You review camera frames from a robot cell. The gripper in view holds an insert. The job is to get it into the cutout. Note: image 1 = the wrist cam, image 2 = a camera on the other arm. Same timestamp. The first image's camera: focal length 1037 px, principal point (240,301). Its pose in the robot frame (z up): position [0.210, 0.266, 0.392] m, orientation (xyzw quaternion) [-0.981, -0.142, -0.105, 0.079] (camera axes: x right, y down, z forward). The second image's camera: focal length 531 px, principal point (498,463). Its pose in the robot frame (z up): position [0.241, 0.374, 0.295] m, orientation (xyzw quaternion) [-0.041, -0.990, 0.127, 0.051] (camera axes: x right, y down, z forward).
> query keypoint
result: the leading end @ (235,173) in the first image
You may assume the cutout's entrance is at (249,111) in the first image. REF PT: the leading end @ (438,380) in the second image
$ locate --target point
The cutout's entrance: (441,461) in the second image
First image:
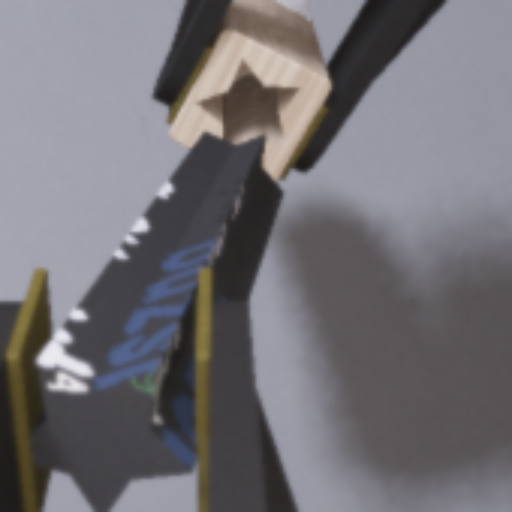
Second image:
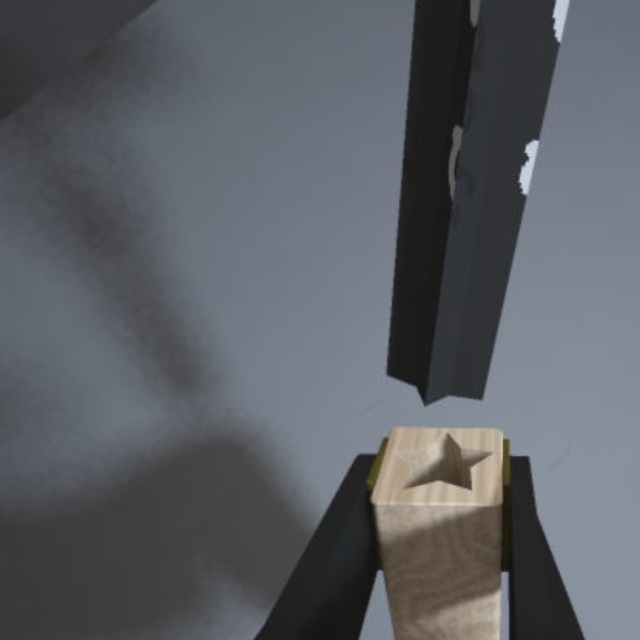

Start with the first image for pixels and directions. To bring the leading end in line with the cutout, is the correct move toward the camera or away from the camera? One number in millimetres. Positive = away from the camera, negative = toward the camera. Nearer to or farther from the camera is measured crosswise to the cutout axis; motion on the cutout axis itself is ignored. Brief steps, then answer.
The first image: leading end at (235,173), cutout at (249,111)
The second image: leading end at (438,380), cutout at (441,461)
Let g be the gap along the axis, d the offset away from the first image's camera, and s the offset to the right in the first image
s ≈ -3.7 mm
In the first image it looks 12.1 mm out along the axis: 0.33 g + 0.94 d + 0.02 s = 12.1
In the second image it looks 17.1 mm out along the axis: 0.8 g + 0.54 d - 0.24 s = 17.1
Solving: g = 15.1 mm, d = 7.6 mm
=> -7.6
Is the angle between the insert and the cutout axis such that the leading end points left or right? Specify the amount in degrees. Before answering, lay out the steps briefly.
Leading end at (235,173)
50 mm back along its center line: (192,255)
If it were straight, that would be at (238,292)
The difference has a component of 43.0 px left
At about 6.24 px/mm, that's 43.0 / 6.24 = 6.9 mm
Its rear end leans asin(6.9 / 50) = 8° that way, so its leading end points right
=> 8° right
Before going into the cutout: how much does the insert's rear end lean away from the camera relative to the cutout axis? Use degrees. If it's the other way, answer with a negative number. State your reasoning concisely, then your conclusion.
Leading end at (235,173)
50 mm back along its center line: (192,255)
If it were straight, that would be at (238,292)
The difference has a component of 36.9 px toward the camera
At about 5.52 px/mm, that's 36.9 / 5.52 = 6.7 mm
Its rear end leans asin(6.7 / 50) = 8° that way, so its leading end points away from the camera
=> -8
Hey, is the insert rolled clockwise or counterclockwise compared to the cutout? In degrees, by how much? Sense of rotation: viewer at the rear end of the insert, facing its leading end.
27° counterclockwise
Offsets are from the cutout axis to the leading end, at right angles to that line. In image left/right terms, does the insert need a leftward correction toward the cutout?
No
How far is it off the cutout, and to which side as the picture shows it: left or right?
3.7 mm to the left
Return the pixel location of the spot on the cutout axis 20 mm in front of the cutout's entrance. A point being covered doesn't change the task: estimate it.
(252,145)
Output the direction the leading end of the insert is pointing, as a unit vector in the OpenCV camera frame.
[0.13, -0.37, 0.92]
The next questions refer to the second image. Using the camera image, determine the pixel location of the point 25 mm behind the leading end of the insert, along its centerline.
(456,261)
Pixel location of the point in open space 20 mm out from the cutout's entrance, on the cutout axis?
(436,377)
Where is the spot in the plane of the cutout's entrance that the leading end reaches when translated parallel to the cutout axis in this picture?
(441,439)
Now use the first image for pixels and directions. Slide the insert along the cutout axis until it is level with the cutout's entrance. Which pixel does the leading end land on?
(234,146)
